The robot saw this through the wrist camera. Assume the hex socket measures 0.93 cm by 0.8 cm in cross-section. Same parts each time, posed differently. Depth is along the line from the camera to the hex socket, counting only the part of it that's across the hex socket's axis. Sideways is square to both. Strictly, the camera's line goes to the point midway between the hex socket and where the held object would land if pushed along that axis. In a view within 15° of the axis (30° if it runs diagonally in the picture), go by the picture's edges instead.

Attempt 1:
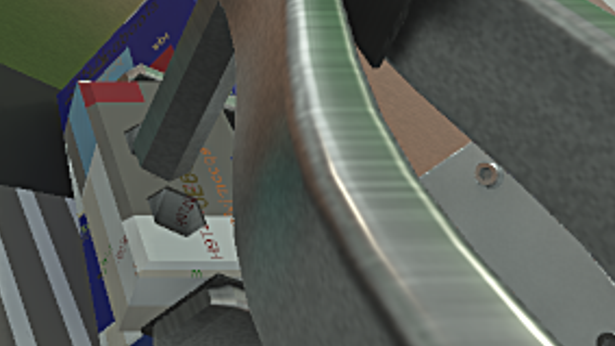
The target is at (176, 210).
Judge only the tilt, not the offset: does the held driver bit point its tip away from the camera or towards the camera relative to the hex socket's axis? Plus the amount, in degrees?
towards, 5.2 degrees

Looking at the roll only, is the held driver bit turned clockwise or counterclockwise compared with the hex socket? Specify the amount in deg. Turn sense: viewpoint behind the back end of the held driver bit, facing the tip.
clockwise, 1.4 degrees

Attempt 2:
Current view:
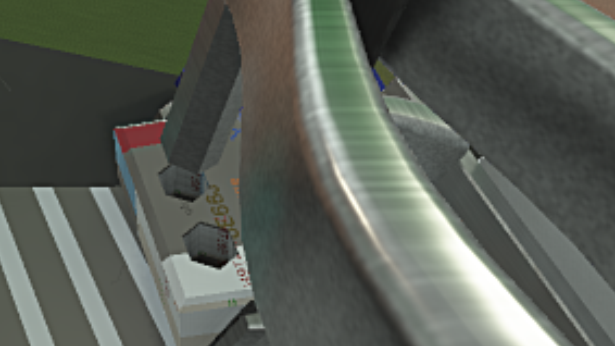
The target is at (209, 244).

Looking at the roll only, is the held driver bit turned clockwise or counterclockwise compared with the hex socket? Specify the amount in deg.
clockwise, 2.2 degrees

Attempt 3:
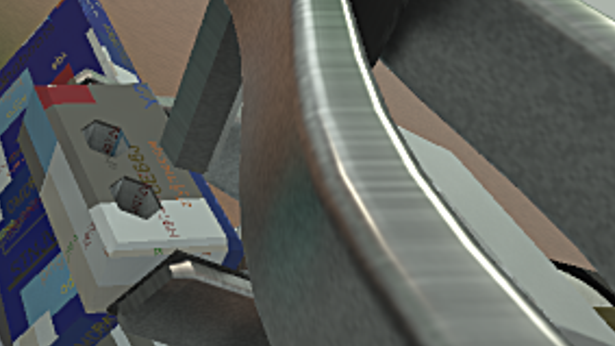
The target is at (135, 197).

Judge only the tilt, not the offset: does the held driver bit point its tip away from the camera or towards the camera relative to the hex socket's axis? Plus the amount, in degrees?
away, 5.0 degrees

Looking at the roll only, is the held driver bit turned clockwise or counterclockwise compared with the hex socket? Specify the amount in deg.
counterclockwise, 6.0 degrees

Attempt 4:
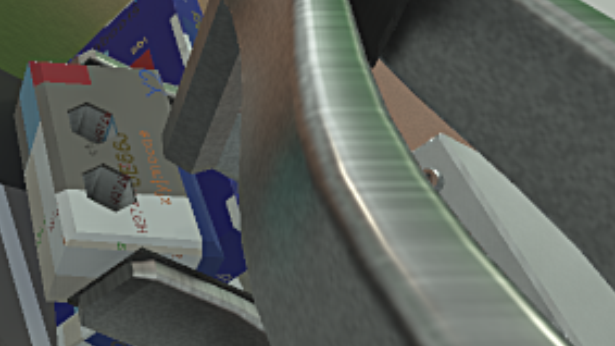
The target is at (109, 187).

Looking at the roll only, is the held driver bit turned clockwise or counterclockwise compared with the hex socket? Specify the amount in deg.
clockwise, 11.0 degrees

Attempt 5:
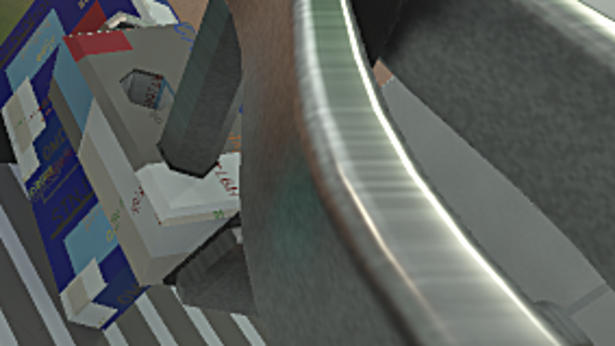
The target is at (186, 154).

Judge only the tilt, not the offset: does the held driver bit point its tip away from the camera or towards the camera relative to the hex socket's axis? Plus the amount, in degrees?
0.0 degrees

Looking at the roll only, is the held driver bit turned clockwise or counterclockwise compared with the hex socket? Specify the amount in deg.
0.0 degrees

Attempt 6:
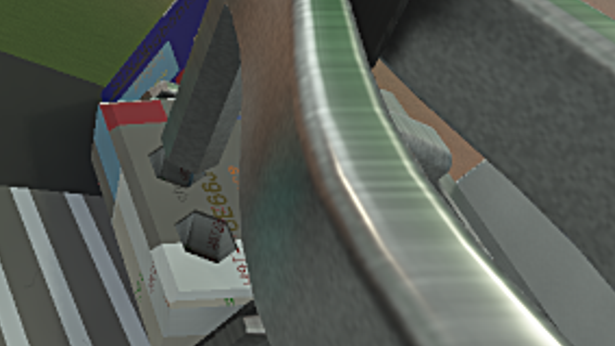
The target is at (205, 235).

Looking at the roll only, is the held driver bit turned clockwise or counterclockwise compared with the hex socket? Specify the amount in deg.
clockwise, 5.5 degrees
